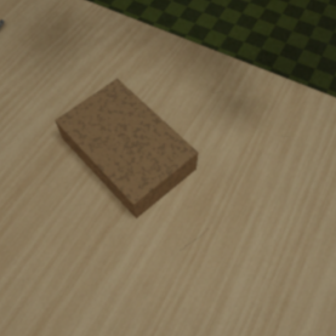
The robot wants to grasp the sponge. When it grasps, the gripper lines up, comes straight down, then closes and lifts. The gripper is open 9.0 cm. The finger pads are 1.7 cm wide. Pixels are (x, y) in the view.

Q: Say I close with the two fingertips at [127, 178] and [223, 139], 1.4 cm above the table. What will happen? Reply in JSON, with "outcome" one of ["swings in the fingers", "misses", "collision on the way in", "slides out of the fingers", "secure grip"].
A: {"outcome": "collision on the way in"}
